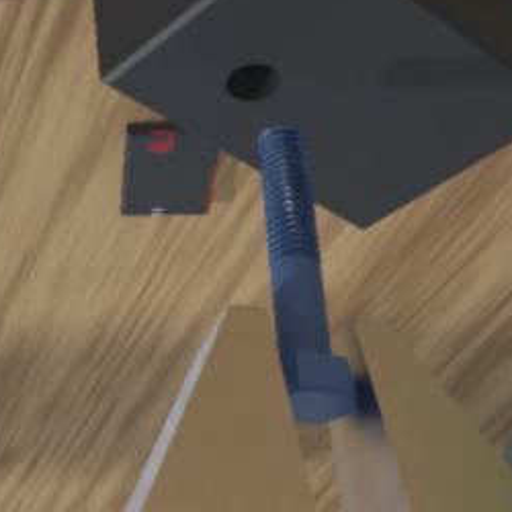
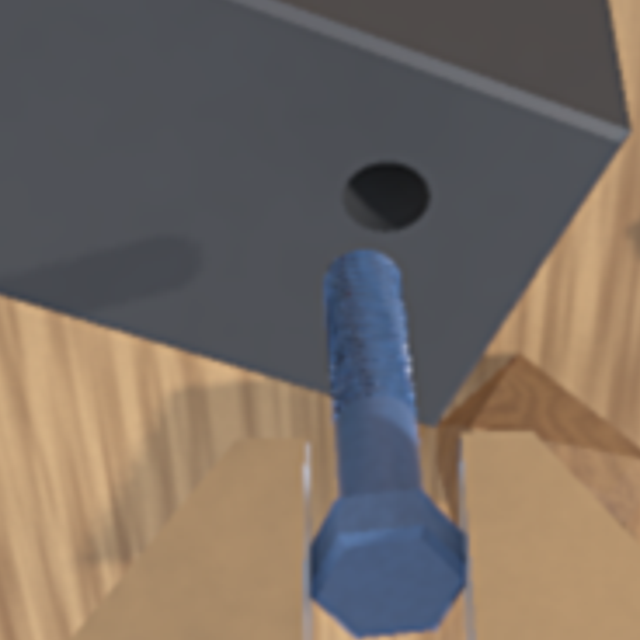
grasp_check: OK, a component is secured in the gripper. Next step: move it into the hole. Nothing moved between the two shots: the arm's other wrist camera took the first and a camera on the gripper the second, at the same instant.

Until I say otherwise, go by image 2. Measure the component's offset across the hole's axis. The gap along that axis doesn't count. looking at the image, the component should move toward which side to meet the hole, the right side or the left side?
the right side

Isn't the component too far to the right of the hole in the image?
No

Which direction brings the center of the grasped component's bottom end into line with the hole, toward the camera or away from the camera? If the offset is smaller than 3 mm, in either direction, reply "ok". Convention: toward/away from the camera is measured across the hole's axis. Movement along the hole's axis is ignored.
ok

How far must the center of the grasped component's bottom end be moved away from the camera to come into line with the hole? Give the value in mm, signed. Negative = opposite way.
-0.4

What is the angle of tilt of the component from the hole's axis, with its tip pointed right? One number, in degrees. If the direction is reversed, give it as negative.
-2

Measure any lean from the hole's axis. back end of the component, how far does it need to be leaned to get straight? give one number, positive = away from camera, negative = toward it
+7°

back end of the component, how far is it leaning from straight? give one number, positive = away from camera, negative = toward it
-7°
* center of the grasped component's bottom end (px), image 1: (282, 138)
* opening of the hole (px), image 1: (253, 82)
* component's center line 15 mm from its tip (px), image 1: (295, 268)
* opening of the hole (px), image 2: (386, 197)
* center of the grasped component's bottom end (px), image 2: (361, 280)
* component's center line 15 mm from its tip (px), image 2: (374, 427)
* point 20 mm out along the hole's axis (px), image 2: (393, 410)
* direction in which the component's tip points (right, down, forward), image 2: [-0.03, -0.69, 0.72]
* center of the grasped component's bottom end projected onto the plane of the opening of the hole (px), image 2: (360, 203)
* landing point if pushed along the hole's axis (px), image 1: (269, 82)
